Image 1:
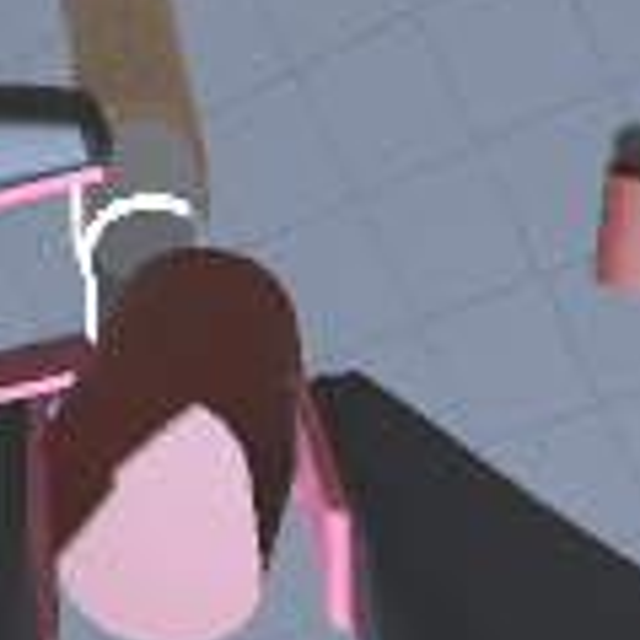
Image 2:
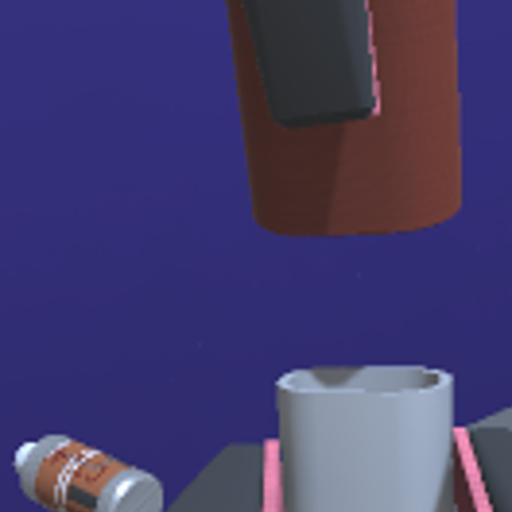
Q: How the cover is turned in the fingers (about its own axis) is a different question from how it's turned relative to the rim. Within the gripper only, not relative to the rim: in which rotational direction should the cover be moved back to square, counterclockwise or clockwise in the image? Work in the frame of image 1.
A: Clockwise
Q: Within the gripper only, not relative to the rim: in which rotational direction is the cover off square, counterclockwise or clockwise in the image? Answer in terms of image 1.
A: Counterclockwise
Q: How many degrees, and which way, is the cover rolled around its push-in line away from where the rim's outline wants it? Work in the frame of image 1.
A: 4° counterclockwise.
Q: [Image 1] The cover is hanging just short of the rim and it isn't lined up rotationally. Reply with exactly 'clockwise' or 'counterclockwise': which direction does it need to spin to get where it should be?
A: clockwise
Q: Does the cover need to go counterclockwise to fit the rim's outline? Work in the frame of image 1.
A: No
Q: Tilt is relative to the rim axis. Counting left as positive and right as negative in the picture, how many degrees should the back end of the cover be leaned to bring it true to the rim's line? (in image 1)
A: -16°
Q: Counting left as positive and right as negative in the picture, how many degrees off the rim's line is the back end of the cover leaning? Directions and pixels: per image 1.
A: 16°
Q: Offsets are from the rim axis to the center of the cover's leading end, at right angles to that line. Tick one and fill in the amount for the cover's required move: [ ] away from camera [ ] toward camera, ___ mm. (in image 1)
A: Away from camera, 1 mm
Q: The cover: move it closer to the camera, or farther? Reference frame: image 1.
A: Farther
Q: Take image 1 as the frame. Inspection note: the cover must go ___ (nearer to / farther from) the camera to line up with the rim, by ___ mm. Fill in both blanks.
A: Farther from, 1 mm
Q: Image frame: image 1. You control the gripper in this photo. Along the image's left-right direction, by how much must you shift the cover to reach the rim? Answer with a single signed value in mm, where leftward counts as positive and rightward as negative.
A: +5 mm
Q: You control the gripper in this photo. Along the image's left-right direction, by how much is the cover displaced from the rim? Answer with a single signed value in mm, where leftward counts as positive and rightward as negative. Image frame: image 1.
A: -5 mm
